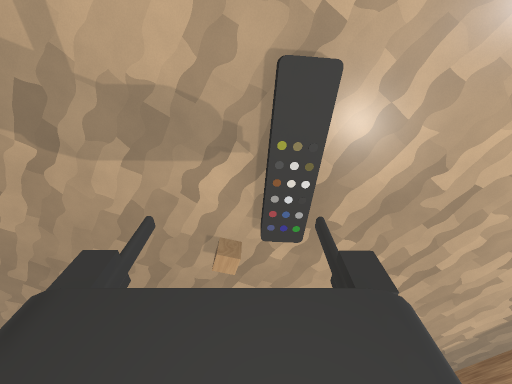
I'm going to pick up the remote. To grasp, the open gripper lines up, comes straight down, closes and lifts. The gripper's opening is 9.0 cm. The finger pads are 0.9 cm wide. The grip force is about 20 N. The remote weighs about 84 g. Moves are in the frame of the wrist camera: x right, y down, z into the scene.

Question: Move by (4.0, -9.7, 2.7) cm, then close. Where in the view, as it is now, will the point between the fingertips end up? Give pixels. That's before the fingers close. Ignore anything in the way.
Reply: (297, 74)

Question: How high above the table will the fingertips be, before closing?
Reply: 0.6 cm

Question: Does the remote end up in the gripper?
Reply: Yes

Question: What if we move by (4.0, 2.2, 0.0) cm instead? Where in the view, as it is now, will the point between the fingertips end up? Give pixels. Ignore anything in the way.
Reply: (306, 259)

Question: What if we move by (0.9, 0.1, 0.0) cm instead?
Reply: (252, 223)

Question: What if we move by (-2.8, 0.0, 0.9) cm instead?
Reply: (191, 219)

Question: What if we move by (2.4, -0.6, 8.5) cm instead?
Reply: (269, 203)
